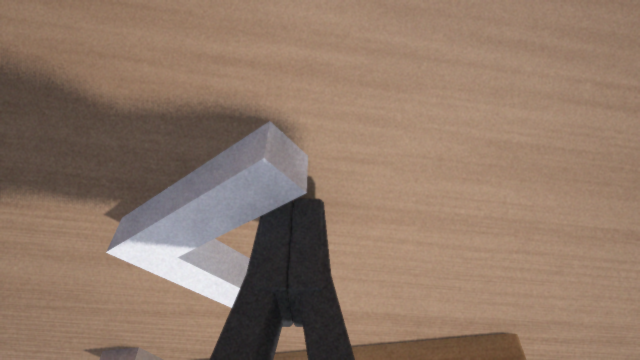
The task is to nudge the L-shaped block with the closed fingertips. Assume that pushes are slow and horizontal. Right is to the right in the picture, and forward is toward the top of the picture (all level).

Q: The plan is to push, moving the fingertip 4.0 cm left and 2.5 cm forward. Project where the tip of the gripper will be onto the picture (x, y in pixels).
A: [148, 169]

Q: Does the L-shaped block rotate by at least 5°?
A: Yes.
